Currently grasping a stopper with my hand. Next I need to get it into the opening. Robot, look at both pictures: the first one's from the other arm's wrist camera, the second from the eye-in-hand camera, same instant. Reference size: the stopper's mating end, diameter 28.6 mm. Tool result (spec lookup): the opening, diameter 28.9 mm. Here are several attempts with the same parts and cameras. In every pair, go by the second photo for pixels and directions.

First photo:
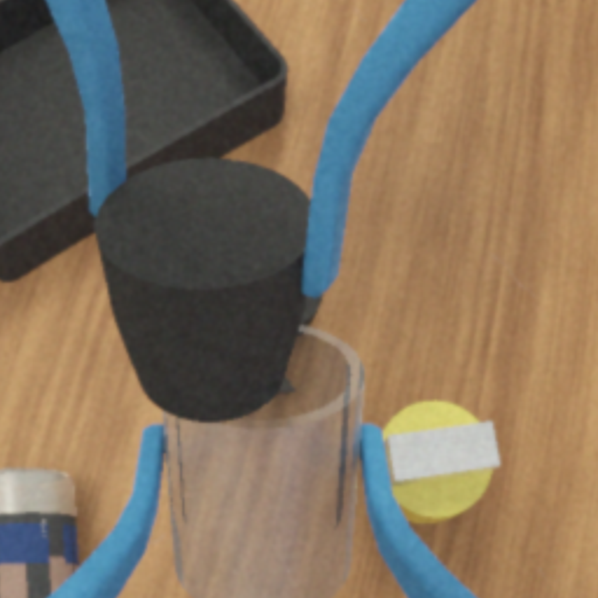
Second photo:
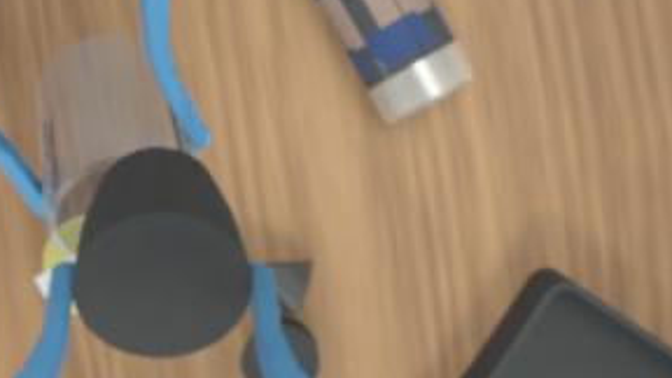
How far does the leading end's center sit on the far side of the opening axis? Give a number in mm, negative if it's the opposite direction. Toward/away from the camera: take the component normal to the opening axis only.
-6

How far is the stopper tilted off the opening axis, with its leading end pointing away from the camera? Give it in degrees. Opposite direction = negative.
13.3

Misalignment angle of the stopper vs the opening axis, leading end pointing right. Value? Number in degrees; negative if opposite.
4.8

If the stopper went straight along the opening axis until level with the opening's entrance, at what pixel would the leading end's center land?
(155, 190)

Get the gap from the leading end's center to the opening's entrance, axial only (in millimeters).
3 mm

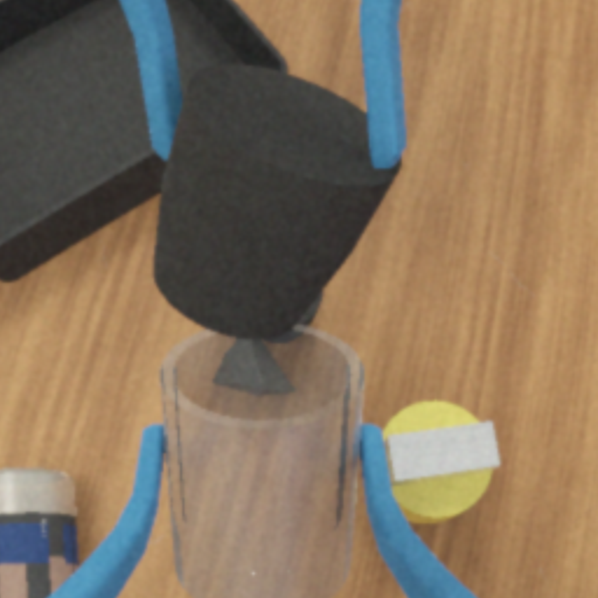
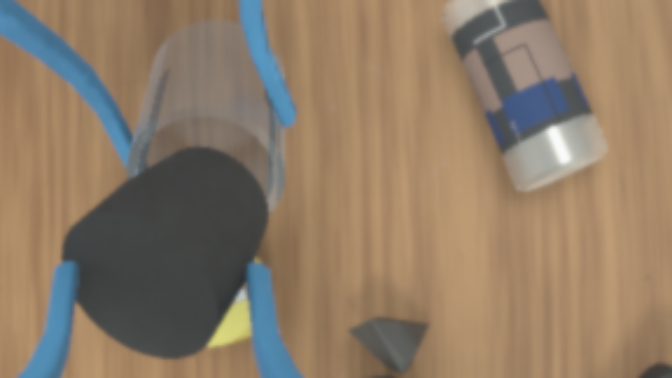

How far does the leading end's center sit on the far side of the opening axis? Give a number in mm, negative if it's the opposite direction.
-7

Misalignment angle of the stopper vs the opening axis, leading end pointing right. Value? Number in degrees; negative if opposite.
21.9

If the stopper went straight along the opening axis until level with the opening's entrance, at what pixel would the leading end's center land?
(218, 150)

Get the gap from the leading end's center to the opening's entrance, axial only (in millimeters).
18 mm
